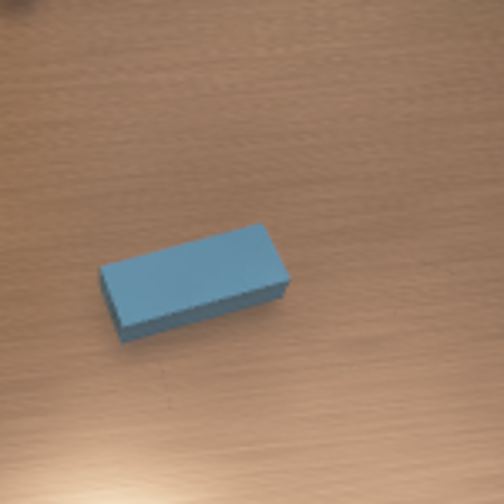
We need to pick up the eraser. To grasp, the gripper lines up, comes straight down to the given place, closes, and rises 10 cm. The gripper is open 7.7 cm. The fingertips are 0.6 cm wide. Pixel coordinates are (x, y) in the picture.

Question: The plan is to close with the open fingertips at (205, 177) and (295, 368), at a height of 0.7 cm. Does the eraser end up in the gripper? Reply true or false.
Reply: true
